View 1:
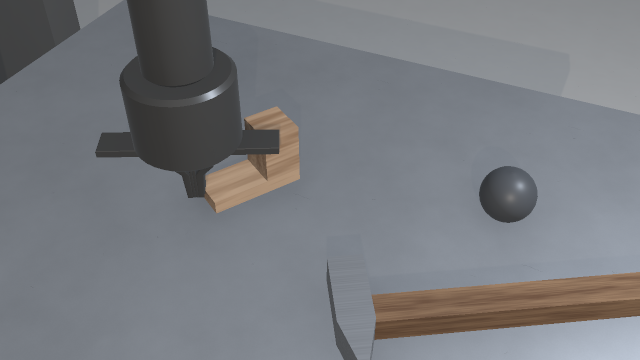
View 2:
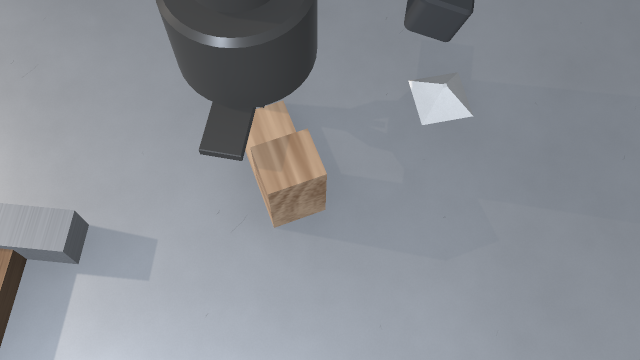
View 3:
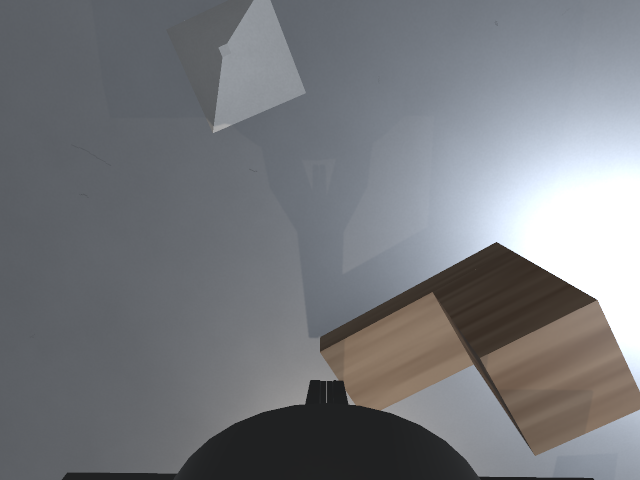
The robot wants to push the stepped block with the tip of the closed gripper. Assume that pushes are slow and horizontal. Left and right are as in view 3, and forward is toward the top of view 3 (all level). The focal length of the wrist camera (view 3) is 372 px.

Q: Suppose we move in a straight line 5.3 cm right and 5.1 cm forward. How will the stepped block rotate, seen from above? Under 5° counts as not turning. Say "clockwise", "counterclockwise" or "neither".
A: clockwise

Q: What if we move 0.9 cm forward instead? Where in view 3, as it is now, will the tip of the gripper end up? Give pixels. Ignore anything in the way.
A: [326, 375]

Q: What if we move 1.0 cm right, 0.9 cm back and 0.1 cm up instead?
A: [352, 419]

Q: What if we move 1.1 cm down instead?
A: [326, 378]
